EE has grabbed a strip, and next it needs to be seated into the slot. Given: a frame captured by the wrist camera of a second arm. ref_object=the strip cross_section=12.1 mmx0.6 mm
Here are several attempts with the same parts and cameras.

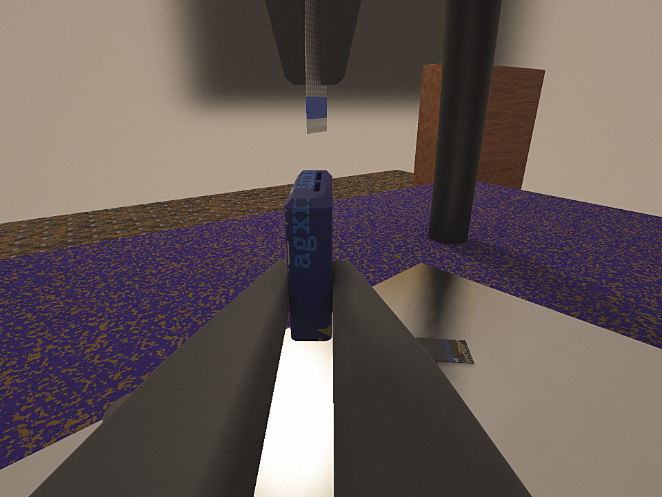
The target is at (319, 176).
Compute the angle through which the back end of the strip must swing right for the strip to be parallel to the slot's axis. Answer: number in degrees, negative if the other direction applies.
0
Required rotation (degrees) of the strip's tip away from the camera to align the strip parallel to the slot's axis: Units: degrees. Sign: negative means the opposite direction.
0
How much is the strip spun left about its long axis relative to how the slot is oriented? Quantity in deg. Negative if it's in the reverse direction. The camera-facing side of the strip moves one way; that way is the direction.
26
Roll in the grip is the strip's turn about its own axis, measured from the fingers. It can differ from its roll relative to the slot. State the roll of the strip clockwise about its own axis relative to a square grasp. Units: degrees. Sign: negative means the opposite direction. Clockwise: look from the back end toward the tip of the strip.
26
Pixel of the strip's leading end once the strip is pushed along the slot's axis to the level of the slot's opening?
(318, 180)

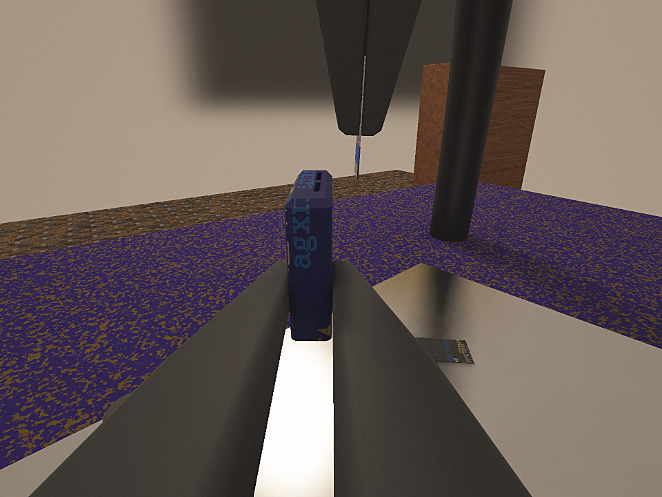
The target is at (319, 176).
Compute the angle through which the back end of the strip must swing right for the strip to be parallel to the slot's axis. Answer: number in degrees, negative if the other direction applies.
-2
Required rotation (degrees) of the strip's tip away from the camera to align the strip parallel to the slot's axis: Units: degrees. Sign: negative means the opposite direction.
-1
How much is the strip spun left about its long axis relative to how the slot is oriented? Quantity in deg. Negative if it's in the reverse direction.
0
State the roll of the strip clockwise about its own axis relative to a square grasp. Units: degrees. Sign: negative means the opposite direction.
0
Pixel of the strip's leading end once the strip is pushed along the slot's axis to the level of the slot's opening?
(356, 175)

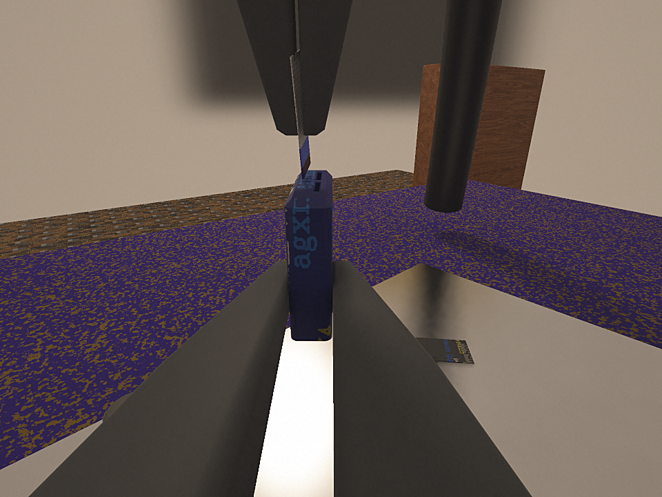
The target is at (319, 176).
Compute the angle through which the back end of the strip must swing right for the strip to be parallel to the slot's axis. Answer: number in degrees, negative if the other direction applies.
3
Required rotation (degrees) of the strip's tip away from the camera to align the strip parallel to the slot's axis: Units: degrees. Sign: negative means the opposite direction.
-15
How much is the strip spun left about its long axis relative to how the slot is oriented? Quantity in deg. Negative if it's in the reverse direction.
8
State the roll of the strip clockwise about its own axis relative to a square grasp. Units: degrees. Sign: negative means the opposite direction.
8
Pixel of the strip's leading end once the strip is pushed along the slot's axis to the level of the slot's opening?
(306, 176)

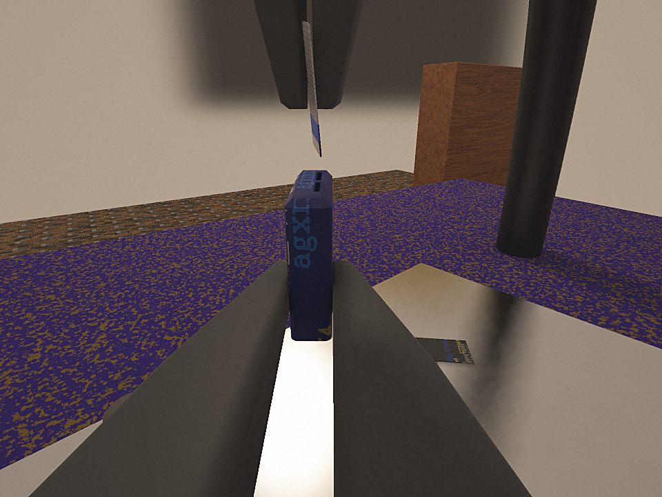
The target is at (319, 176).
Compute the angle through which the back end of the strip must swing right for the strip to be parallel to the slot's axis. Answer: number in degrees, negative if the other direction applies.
4
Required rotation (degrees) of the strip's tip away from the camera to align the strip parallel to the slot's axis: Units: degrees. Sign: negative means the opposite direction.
-14
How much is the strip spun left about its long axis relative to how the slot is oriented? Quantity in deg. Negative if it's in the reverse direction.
-12
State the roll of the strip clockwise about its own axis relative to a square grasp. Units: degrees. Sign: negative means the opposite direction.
-25
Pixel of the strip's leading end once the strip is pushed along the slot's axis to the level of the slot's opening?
(317, 177)

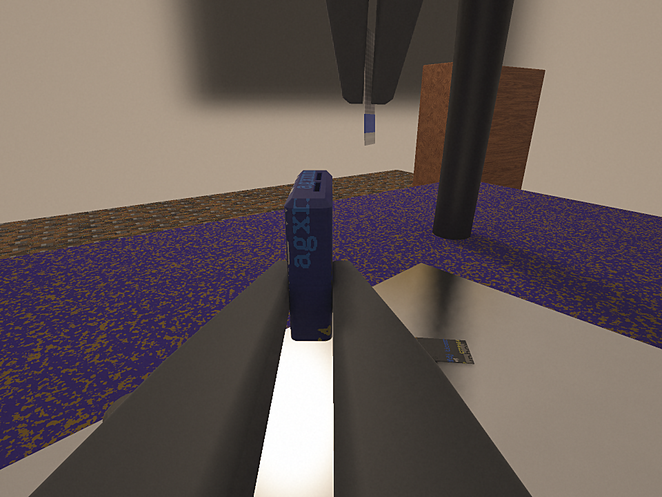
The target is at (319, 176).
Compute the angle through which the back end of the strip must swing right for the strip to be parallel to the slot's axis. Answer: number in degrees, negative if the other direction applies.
2
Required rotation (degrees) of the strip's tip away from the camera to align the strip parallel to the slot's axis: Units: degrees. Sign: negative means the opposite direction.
4
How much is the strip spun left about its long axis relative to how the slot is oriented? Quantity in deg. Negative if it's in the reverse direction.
21
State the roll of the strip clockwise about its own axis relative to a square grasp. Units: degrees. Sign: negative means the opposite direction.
21
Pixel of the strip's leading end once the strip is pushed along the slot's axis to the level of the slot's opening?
(368, 171)
